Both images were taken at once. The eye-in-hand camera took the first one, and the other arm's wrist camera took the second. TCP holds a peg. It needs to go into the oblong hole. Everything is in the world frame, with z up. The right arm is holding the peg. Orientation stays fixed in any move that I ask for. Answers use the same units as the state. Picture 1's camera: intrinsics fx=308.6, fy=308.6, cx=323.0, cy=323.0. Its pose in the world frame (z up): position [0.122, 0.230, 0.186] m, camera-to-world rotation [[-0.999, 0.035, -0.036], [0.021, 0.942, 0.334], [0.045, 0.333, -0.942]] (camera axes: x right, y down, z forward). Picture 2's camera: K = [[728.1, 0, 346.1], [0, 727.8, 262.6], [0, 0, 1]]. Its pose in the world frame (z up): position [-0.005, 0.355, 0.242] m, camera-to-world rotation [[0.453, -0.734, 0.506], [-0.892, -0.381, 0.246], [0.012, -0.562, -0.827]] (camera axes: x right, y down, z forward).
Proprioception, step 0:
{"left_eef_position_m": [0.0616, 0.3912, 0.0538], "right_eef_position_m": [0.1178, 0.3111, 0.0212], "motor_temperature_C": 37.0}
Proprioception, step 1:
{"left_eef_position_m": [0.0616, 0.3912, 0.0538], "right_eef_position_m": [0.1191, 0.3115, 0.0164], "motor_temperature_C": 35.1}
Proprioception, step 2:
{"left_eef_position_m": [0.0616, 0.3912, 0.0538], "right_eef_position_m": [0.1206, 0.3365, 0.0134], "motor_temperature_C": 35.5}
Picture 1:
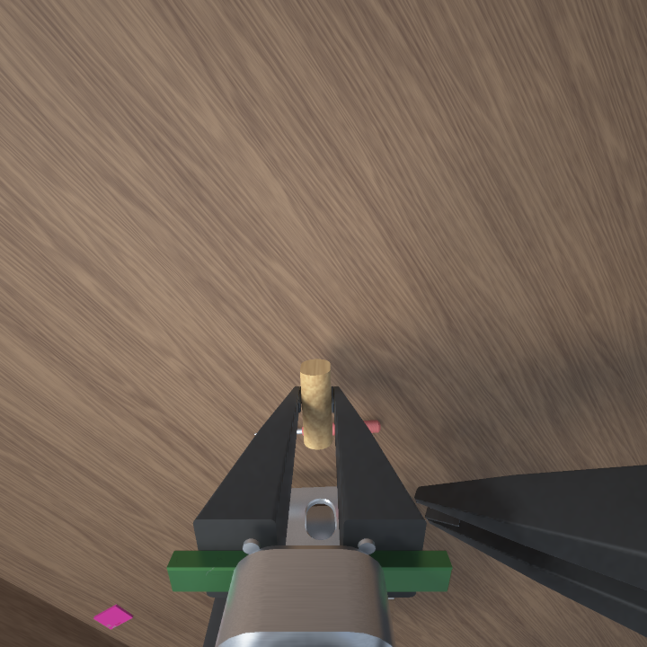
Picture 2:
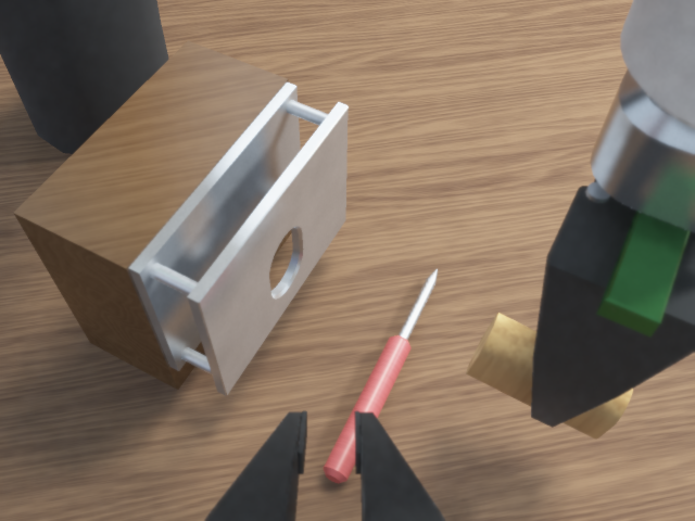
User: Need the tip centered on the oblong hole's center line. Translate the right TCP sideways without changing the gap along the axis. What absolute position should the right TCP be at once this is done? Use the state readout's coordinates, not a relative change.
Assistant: [0.1193, 0.3365, 0.0099]

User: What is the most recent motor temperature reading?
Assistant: 35.5 C

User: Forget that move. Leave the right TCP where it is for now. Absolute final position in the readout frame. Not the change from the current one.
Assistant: [0.1206, 0.3365, 0.0134]
